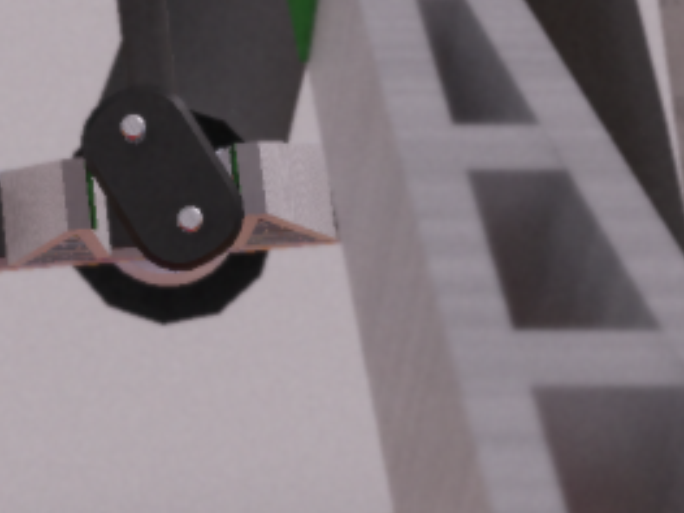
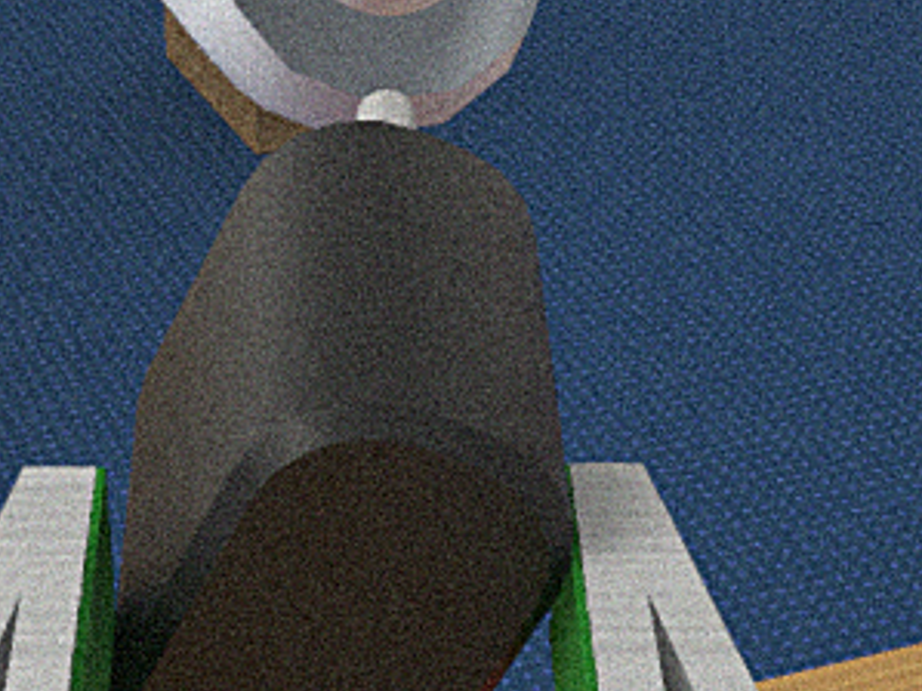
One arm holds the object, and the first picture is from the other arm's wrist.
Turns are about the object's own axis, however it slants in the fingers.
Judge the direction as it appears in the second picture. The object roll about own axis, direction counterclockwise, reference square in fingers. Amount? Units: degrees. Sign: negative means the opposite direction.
-26
